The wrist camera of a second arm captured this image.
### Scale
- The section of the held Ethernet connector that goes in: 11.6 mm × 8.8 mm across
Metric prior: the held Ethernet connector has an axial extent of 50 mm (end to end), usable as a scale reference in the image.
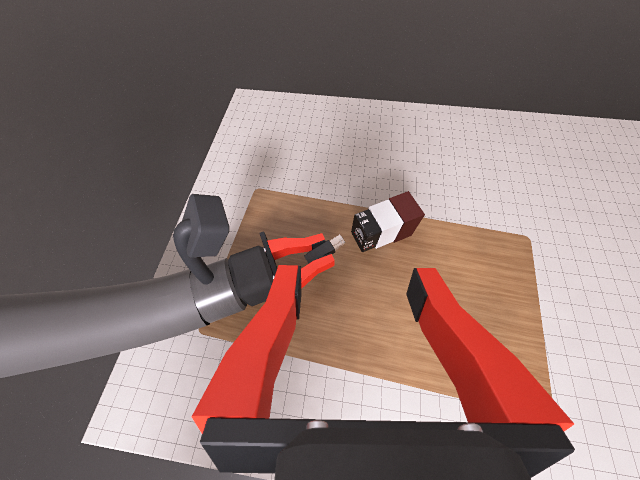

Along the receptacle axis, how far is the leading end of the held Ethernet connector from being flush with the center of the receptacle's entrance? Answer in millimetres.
24.0 mm
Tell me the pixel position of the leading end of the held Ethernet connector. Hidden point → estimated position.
(342, 239)
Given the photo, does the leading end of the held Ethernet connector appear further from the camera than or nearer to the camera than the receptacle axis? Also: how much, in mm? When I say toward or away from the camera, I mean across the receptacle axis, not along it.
Hard to tell from this view: somewhere between 6.0 mm nearer and 11.0 mm further. A closer look or another angle would help.
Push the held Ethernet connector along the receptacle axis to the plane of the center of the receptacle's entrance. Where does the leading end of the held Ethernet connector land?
(360, 232)
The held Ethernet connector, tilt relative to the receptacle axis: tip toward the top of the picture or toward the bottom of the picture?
Up
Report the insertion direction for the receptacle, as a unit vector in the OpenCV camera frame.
[0.92, -0.36, 0.16]
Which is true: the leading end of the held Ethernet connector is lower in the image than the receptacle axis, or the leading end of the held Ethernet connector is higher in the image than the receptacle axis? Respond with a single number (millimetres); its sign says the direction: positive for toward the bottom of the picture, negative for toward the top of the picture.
-0.9
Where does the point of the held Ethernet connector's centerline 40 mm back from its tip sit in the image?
(314, 257)
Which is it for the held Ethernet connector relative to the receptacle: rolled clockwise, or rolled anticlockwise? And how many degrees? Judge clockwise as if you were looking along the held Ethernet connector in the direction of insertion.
Unclear from this view: probably between 39° clockwise and 9° anticlockwise. I'd look again from closer, or from another side.
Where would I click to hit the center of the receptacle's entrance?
(360, 232)
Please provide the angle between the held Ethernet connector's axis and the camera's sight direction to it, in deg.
82°
